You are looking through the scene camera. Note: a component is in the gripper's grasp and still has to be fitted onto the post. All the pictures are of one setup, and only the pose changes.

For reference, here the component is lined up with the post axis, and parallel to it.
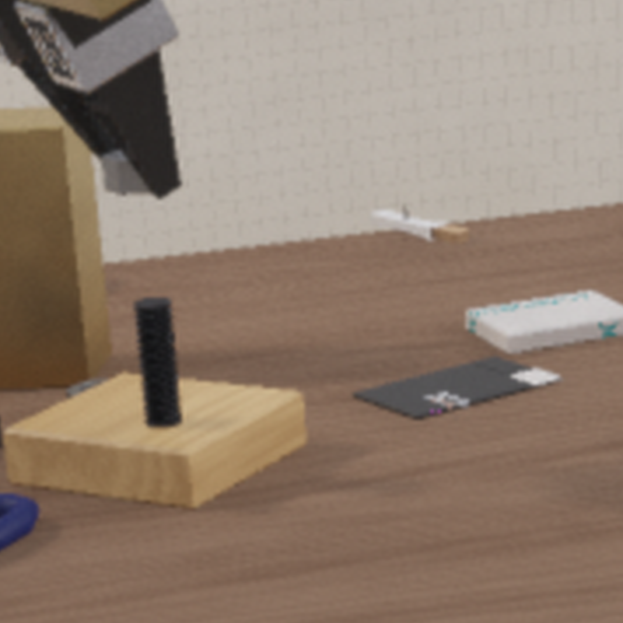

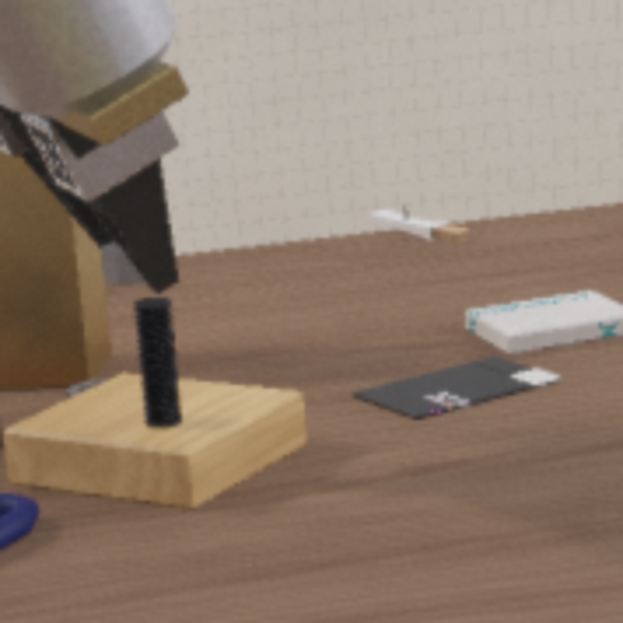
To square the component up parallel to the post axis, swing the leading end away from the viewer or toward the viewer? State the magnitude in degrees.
0°

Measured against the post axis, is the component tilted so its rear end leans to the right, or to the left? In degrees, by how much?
0°

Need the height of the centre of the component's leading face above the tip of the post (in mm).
4

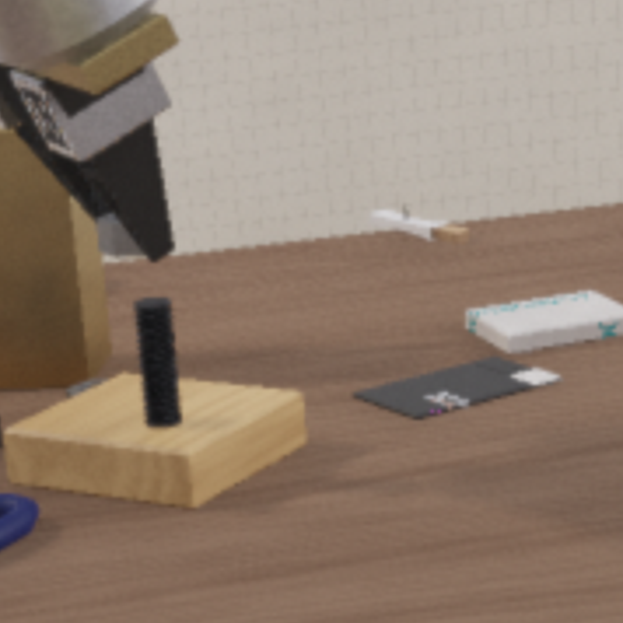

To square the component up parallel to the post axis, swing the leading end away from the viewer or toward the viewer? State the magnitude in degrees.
0°

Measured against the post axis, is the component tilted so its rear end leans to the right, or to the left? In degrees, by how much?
0°

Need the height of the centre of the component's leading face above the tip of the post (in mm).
11

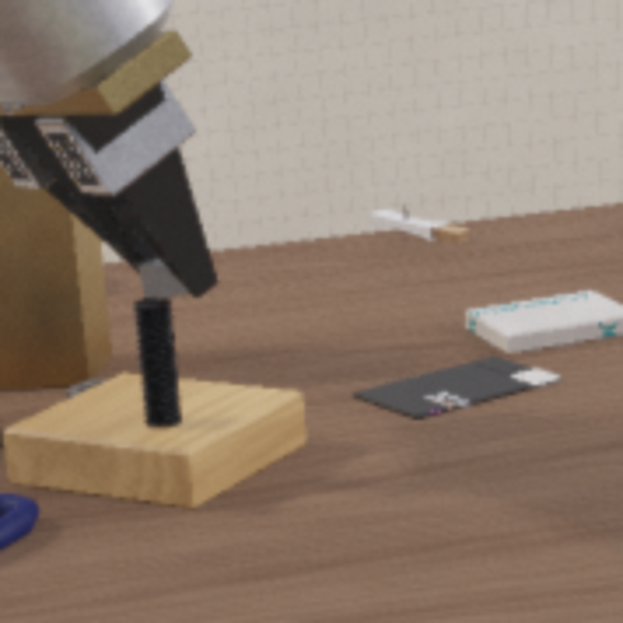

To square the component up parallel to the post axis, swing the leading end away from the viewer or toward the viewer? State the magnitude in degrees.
6° away

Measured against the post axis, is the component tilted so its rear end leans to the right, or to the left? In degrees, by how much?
7° left

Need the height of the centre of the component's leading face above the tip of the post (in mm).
1

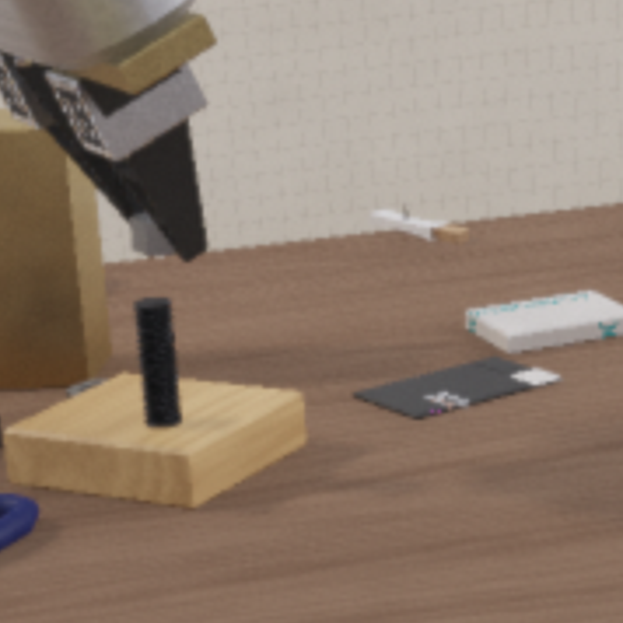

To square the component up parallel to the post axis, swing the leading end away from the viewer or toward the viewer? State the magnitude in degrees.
1° away

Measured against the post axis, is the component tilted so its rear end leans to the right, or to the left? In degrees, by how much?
2° right

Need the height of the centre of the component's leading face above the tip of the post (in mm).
10

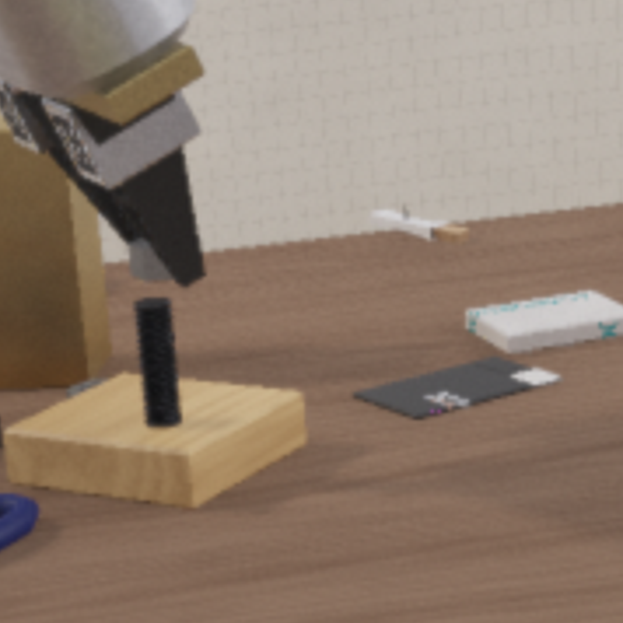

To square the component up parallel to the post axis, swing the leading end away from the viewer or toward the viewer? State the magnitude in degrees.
2° away

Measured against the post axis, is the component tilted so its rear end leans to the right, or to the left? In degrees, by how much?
0°

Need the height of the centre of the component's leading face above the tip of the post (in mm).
5

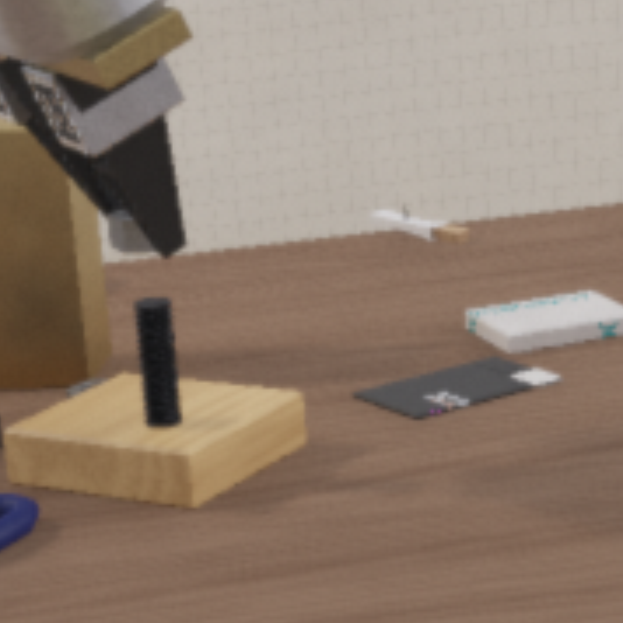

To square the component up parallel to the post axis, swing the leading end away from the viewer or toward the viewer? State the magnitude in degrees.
0°

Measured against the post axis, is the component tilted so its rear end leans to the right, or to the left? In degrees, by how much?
0°

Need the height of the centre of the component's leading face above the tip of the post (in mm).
11

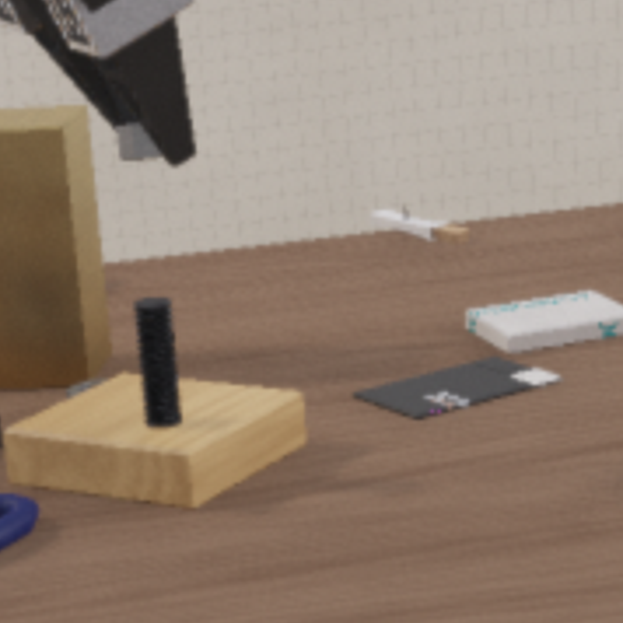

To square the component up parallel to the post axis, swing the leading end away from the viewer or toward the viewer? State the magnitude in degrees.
8° away

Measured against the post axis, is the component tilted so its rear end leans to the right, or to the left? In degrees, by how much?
2° left

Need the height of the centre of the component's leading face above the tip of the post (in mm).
29
